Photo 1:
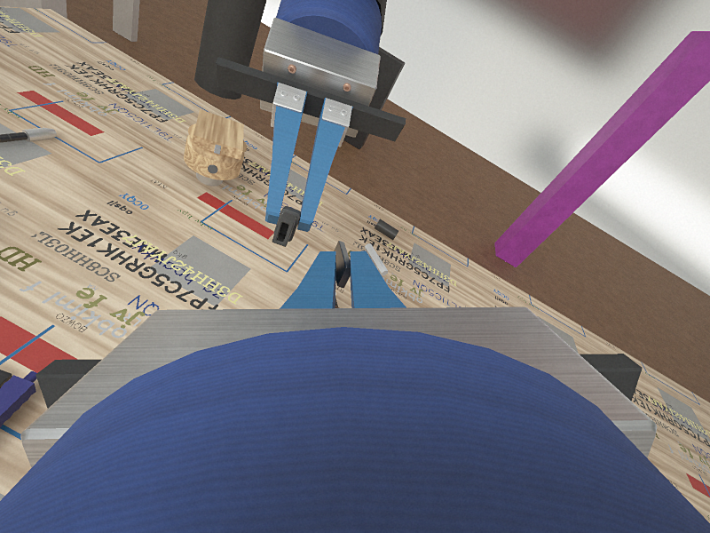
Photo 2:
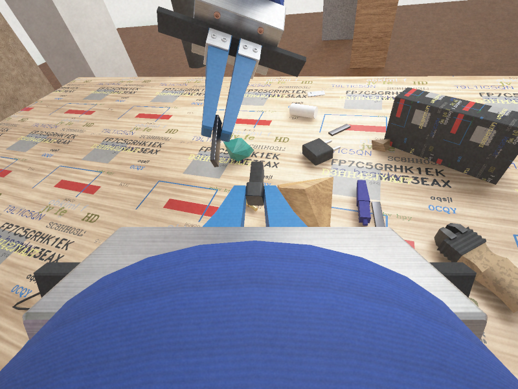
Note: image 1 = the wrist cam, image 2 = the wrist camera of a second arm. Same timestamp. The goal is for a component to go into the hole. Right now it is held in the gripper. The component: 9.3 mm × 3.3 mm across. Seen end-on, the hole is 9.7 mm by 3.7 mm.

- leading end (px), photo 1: (337, 249)
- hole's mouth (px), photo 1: (282, 232)
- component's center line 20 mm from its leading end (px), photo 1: (341, 263)
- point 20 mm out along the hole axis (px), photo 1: (276, 244)
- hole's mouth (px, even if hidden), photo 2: (258, 166)
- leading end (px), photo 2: (214, 163)
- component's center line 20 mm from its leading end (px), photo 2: (216, 138)
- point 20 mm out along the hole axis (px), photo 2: (260, 140)
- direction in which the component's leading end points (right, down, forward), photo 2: [-0.01, 0.92, -0.40]
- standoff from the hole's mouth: 0 mm
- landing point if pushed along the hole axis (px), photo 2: (214, 164)
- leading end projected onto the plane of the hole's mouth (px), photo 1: (337, 249)
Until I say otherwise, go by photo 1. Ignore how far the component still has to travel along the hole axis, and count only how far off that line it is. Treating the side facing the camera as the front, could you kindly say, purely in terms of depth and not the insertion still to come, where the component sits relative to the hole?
Behind it
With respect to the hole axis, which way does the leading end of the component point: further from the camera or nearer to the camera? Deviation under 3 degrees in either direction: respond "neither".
neither
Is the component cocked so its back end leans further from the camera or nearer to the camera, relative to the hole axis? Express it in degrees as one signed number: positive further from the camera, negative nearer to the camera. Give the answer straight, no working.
1
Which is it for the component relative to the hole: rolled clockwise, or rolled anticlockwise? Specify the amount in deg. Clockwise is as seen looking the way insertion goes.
4 degrees clockwise
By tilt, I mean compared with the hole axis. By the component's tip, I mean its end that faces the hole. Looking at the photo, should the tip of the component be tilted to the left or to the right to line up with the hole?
To the right.
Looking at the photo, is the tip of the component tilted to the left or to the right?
To the left.
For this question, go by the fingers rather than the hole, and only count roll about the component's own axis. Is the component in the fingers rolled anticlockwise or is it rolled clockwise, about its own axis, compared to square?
clockwise
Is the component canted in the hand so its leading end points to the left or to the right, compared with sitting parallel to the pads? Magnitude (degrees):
5 degrees left
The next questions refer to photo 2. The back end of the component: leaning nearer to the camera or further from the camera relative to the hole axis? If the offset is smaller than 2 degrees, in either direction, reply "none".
none
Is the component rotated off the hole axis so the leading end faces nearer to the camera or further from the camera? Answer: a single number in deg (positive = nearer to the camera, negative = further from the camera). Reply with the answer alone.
1
